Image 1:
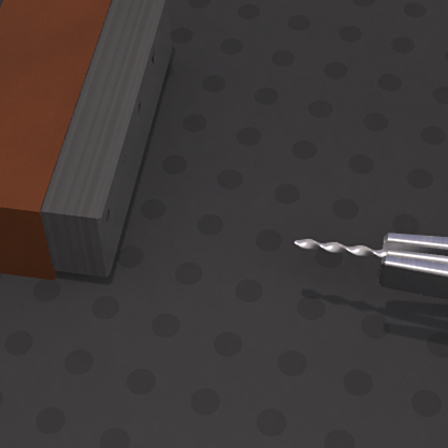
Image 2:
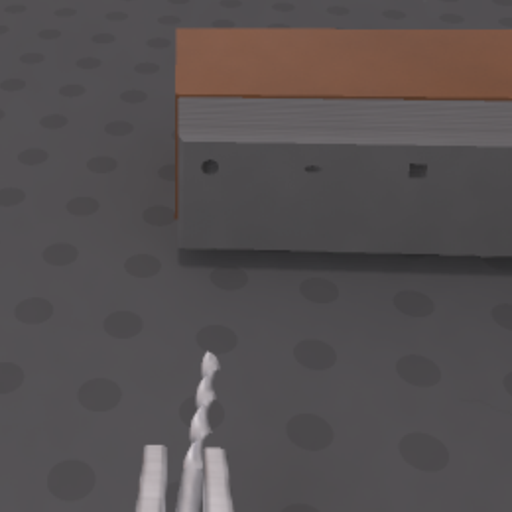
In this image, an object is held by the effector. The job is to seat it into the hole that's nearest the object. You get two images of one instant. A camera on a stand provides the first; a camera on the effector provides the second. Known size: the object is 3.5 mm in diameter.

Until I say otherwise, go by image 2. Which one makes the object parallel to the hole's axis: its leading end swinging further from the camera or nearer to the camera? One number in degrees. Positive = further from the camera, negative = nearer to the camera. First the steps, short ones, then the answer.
If it were straight, the object would be seen about 44° from end-on
It's seen about 34° from end-on
Its tail end leans 44 - 34 = 10° nearer to the camera, so its leading end points further from the camera
Final answer: -10

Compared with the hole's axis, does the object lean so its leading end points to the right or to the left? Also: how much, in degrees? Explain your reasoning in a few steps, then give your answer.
Leading end at (212, 359)
30 mm back along its center line: (193, 474)
If it were straight, that would be at (217, 502)
The difference has a component of 22.8 px to the left
At about 6.56 px/mm, that's 22.8 / 6.56 = 3.5 mm
Its tail end leans asin(3.5 / 30) = 7° that way, so its leading end points to the right
Final answer: 7° right
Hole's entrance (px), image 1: (107, 215)
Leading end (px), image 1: (296, 242)
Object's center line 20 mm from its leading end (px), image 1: (356, 250)
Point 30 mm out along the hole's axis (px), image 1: (195, 226)
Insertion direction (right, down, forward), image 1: [-0.98, -0.10, 0.16]
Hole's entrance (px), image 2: (210, 167)
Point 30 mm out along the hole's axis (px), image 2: (213, 243)
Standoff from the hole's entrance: 63.6 mm
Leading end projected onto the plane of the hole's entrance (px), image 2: (205, 169)
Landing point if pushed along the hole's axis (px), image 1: (107, 219)

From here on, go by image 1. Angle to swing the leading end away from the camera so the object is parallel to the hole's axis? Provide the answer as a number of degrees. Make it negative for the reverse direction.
-12

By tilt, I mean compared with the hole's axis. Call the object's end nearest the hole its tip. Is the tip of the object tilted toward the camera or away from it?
away
